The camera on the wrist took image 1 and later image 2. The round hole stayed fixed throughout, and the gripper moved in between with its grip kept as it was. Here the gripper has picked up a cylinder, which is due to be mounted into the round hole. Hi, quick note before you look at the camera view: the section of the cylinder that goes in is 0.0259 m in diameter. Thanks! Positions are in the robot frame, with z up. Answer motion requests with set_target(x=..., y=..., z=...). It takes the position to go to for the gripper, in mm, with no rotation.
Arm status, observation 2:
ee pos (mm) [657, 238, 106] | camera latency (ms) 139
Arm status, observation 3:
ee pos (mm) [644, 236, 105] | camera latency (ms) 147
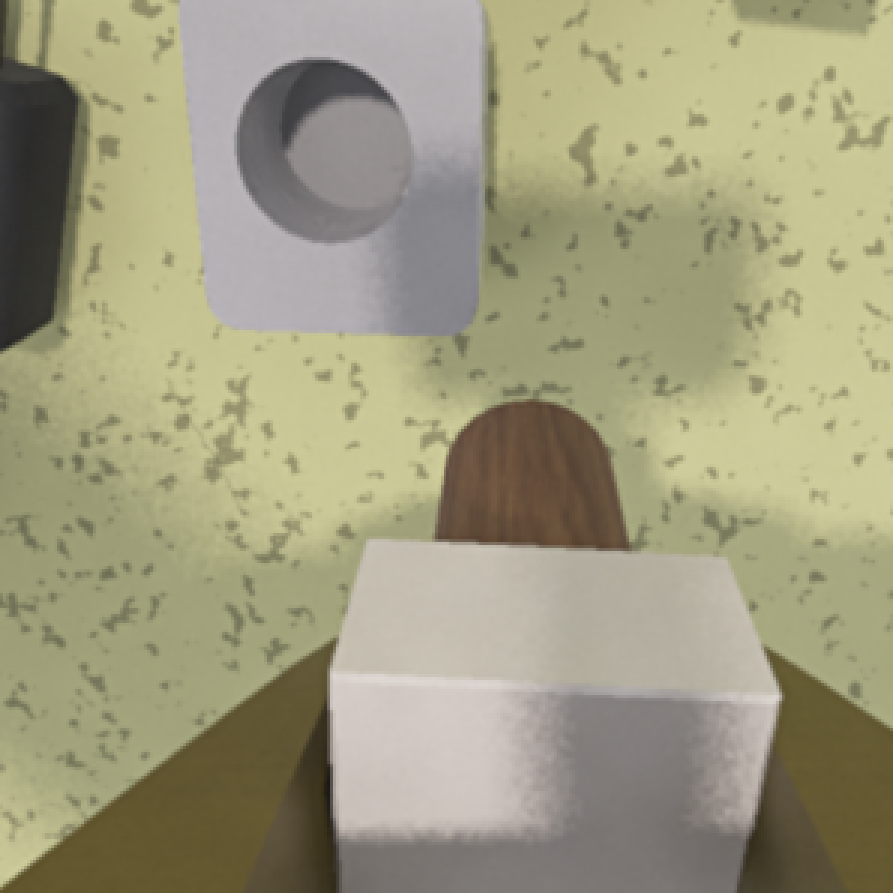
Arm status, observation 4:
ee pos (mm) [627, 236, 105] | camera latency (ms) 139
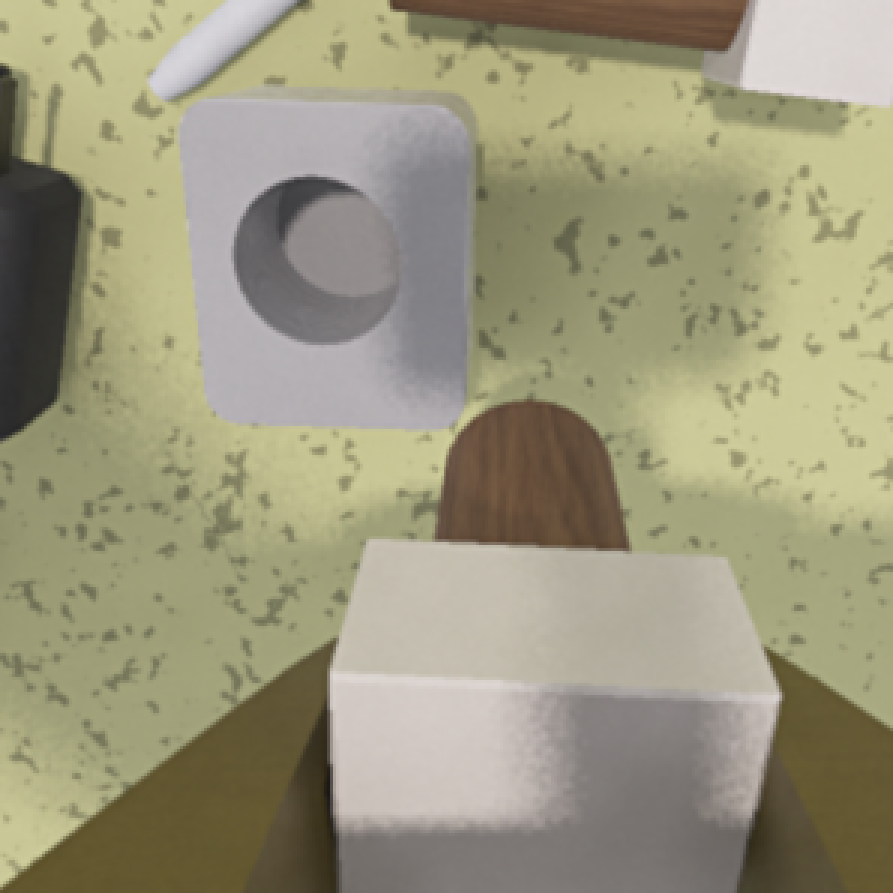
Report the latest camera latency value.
139 ms

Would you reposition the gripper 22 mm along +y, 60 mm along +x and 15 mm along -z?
set_target(x=687, y=258, z=90)

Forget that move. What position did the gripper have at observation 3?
[644, 236, 105]
